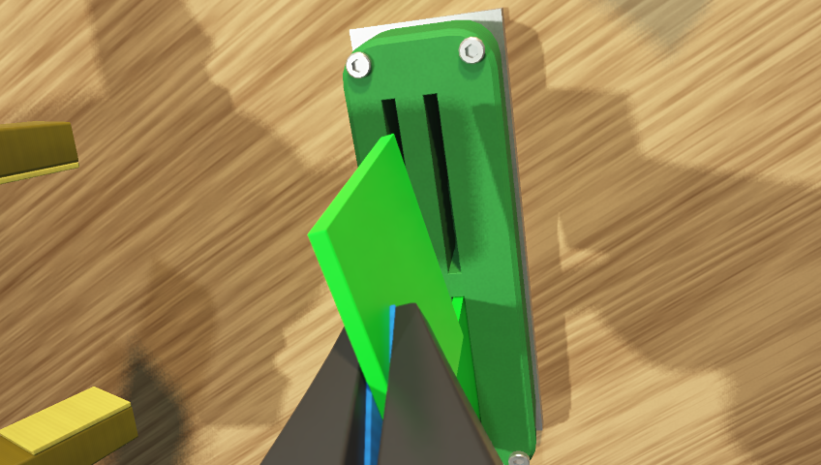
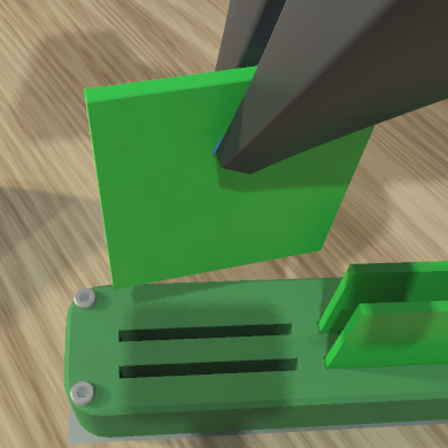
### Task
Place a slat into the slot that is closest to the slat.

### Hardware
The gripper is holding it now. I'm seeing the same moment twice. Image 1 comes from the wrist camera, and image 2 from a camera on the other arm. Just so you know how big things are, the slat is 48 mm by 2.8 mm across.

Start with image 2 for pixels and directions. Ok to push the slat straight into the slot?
No. Twist the slat 10° clockwise, as seen from its tail end. Then guide it straight in.
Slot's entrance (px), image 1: (442, 188)
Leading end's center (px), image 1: (424, 241)
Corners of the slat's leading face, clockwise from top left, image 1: (381, 137), (394, 133), (463, 335), (451, 338)
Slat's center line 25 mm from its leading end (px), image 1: (405, 294)
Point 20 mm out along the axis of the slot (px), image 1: (433, 215)
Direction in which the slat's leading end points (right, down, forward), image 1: [0.15, -0.37, 0.92]
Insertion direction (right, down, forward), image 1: [0.15, -0.37, 0.92]
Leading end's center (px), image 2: (218, 264)
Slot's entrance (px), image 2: (207, 332)
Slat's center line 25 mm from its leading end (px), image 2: (229, 194)
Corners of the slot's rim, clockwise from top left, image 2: (119, 330), (292, 323), (294, 334), (119, 341)
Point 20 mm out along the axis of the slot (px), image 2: (212, 297)
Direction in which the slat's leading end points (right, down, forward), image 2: [-0.05, 0.49, 0.87]
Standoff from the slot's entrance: 35.3 mm
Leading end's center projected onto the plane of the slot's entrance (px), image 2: (207, 332)
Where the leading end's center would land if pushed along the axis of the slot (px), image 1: (442, 188)
